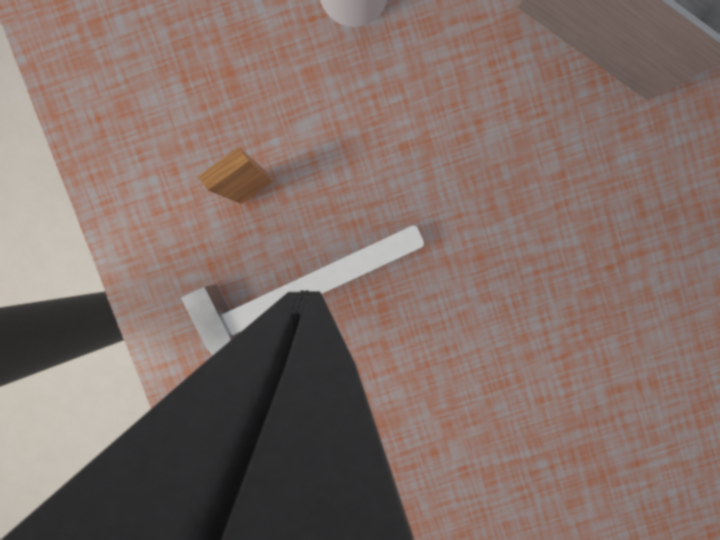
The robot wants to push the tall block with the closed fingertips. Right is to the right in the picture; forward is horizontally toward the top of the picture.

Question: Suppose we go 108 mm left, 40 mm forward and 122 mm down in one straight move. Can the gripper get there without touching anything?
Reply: Yes.
